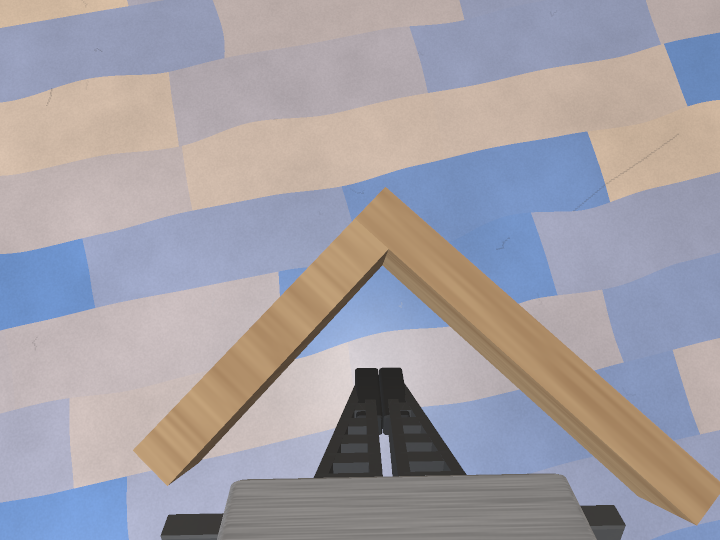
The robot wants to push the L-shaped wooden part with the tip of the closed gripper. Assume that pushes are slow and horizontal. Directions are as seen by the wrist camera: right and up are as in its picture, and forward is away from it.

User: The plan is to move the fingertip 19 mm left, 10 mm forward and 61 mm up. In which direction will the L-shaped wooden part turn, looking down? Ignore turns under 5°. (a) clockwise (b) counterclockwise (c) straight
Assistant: a
